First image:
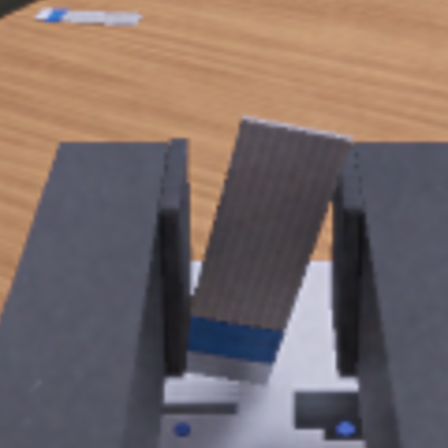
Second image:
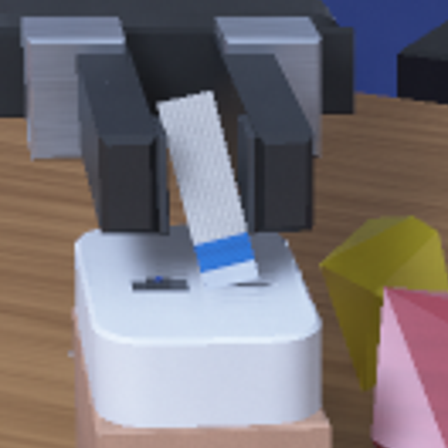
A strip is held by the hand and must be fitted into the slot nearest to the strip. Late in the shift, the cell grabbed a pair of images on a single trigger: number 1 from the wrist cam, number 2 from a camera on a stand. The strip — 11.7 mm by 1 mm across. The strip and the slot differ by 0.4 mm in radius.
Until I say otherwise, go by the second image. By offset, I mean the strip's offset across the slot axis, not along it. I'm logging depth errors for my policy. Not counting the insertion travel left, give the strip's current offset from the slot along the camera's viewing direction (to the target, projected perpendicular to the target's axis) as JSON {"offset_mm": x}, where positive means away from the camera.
{"offset_mm": -4.8}

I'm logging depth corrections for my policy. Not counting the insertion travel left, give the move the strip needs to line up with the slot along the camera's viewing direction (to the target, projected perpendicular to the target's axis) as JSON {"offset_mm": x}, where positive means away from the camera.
{"offset_mm": 4.8}

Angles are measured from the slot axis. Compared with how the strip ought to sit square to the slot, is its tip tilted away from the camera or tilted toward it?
Toward it

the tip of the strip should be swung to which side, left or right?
left

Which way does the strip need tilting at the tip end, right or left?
Left

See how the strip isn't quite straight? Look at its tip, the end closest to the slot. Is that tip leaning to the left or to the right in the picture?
Right

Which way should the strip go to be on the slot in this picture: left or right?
right
